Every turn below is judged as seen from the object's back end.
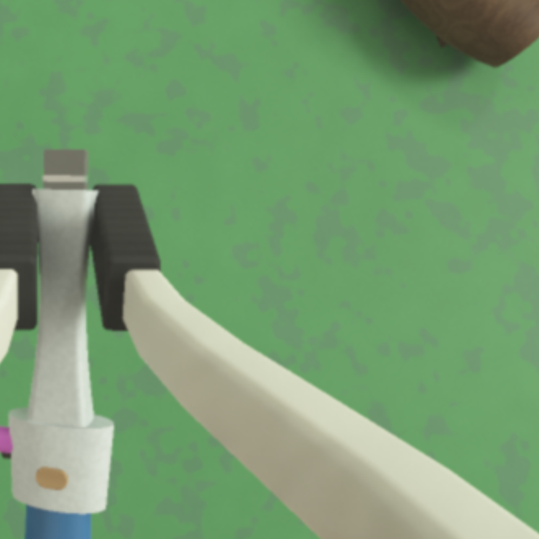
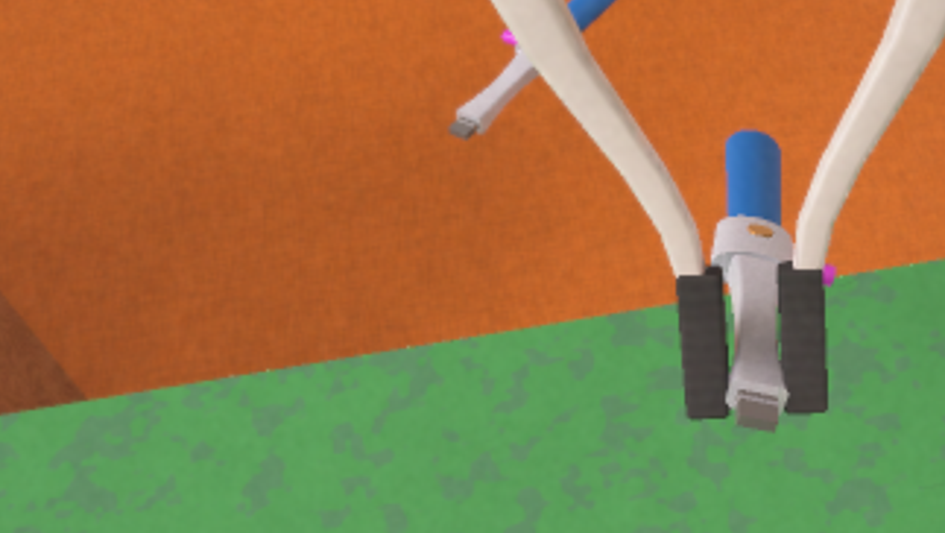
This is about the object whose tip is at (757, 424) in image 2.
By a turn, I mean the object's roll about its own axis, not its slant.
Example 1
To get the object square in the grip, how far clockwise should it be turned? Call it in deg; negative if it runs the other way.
18
